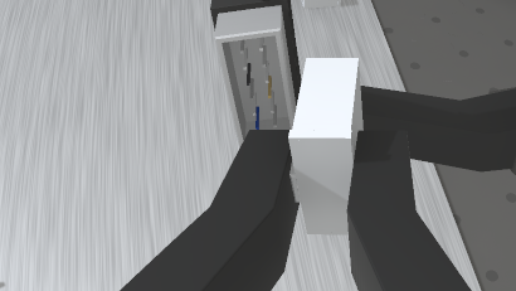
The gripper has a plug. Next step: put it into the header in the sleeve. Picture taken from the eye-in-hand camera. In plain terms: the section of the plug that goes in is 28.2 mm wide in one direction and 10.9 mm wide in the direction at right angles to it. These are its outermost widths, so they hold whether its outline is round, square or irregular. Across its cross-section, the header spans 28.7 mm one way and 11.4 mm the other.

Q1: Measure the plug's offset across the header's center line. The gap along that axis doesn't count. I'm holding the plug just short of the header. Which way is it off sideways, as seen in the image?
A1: Right.

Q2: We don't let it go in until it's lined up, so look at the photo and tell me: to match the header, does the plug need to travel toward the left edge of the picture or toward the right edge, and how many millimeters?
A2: Toward the left edge, 17 mm

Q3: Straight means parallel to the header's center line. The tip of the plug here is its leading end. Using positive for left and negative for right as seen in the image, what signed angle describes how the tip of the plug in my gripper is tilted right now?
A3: -10°

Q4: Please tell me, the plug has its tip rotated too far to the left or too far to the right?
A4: Too far to the right.

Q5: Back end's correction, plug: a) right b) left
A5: a

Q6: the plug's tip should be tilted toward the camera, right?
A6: no

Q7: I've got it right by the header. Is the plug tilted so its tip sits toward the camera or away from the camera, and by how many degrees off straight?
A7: Tip toward the camera, 7°

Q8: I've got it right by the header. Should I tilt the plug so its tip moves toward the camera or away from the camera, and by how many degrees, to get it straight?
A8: Tip away from the camera, 7°

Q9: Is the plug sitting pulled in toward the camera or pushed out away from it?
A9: Pushed out away from the camera, 3 mm.

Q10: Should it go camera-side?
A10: Yes.
